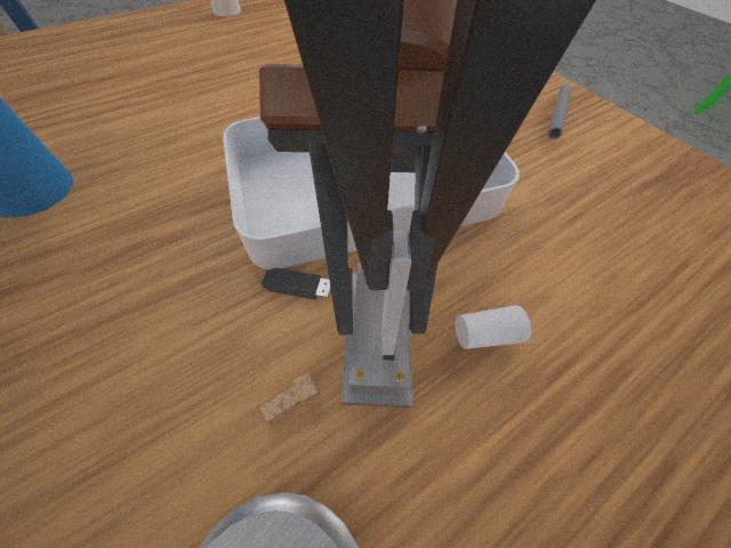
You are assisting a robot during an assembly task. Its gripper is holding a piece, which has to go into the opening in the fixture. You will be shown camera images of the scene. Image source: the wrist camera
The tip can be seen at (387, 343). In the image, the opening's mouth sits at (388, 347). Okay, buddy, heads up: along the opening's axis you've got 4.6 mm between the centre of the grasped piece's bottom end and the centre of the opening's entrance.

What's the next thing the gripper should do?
Twist the piece 3° clockwise, as seen from its rear end. Move the piece 2 mm to the right. Then guide it straight in.
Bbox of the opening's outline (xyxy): [383, 336, 394, 359]
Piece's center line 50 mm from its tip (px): (393, 300)
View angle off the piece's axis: 22°
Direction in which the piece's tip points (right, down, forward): [0.00, 0.55, 0.83]
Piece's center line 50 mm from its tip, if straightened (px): (396, 302)
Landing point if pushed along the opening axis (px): (386, 346)
